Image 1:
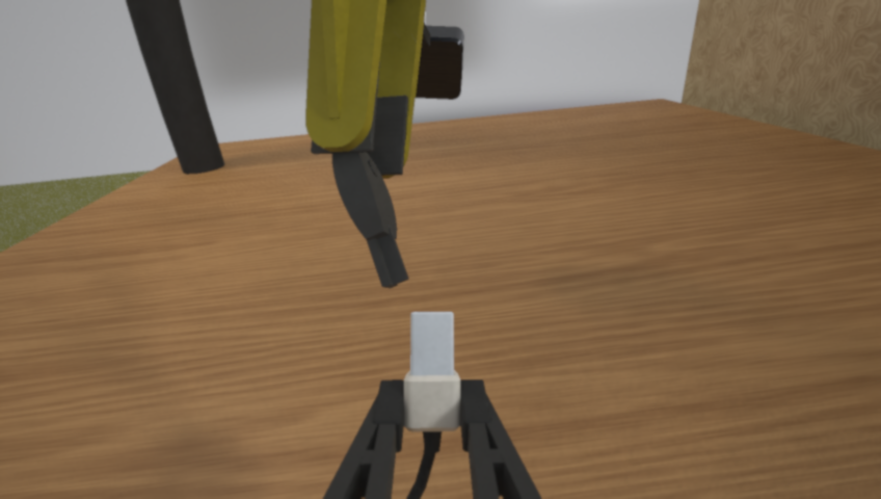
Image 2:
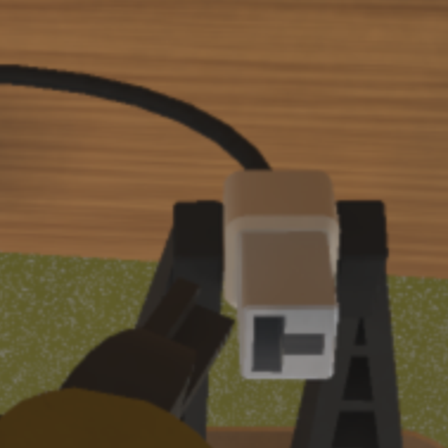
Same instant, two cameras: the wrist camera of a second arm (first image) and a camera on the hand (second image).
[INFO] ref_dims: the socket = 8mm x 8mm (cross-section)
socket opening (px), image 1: (432, 312)
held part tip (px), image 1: (397, 283)
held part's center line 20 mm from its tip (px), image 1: (375, 220)
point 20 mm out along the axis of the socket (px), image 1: (432, 235)
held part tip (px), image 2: (202, 314)
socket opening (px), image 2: (288, 344)
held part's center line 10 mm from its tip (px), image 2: (169, 365)
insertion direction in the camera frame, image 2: [0.07, -0.62, 0.78]
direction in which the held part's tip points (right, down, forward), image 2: [0.41, -0.53, 0.75]
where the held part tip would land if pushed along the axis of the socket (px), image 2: (201, 270)
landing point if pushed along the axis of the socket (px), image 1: (396, 312)
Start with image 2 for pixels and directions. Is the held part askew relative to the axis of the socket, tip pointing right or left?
right
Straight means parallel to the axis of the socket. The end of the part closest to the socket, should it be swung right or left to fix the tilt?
It should be swung left.
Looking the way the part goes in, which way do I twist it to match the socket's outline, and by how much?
Counterclockwise, 13°
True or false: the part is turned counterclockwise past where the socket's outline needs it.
False
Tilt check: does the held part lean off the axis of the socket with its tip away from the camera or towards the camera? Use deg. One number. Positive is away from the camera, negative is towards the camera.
6
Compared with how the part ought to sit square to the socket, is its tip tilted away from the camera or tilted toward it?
Away from the camera
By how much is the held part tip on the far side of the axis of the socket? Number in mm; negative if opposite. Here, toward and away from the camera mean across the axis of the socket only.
-10.9
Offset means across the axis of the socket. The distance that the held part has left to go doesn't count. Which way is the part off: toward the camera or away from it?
Toward the camera, 10.9 mm.
